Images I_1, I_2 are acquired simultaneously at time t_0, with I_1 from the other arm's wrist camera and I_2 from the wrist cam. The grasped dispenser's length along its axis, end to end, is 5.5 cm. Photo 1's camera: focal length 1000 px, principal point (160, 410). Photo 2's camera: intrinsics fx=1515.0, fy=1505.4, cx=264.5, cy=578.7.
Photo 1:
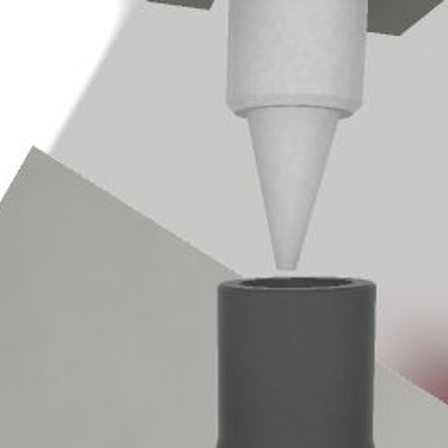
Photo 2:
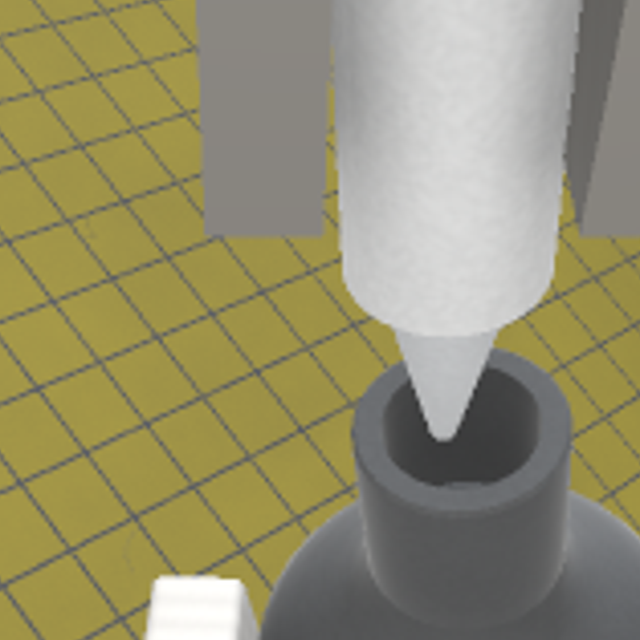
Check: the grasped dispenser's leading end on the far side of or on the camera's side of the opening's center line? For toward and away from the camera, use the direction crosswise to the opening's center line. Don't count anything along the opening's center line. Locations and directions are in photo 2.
Camera's side
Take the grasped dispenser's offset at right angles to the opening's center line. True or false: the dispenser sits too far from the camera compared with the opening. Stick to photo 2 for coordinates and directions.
False
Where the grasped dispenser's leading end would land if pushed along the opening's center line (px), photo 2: (443, 441)
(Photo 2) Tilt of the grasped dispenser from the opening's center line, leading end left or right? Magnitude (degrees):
Left, 3.0°
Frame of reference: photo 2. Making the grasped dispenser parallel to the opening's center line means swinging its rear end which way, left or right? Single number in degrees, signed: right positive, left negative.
-3.0
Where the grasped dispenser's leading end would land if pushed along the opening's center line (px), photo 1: (286, 284)
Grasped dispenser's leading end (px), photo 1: (286, 270)
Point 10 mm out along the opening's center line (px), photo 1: (296, 194)
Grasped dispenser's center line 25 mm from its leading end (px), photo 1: (296, 42)
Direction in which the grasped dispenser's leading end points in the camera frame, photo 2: [0.08, 0.59, 0.81]
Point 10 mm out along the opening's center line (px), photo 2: (457, 345)
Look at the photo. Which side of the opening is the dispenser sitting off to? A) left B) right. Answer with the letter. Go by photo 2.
A
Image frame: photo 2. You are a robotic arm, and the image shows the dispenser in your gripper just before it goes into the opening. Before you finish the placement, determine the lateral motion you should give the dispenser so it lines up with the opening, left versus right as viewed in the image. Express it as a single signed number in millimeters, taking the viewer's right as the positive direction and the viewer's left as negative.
+1.5 mm
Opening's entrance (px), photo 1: (295, 282)
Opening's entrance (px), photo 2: (460, 424)
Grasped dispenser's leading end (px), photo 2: (443, 430)
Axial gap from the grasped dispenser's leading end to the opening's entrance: 1.6 mm
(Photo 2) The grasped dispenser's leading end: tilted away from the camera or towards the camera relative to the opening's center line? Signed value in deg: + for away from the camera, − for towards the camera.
-3.5
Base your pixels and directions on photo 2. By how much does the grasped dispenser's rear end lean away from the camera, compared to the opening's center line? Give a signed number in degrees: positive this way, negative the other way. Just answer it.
3.5
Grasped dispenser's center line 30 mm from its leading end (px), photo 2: (450, 128)
